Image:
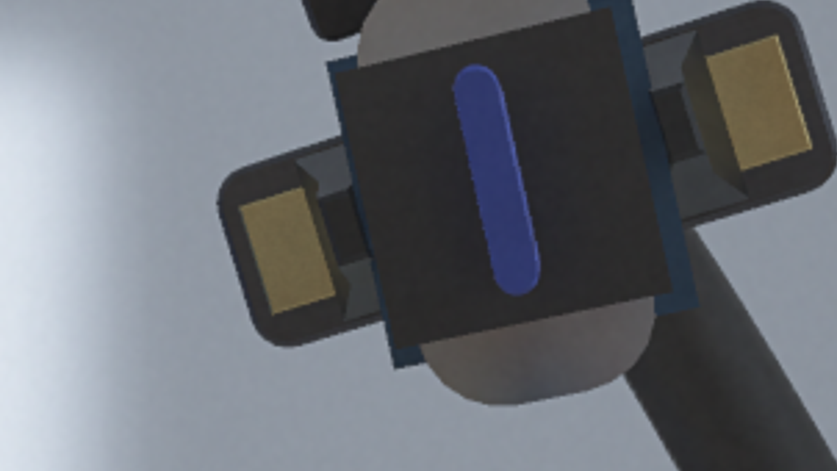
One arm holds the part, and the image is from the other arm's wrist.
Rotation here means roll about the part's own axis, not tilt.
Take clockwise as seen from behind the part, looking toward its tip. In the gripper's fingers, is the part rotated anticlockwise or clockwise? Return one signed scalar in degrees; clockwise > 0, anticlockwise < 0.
-5

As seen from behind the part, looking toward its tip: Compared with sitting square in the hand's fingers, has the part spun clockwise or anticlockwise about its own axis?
Anticlockwise

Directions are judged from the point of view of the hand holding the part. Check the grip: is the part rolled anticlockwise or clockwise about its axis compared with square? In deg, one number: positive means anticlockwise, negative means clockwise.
5
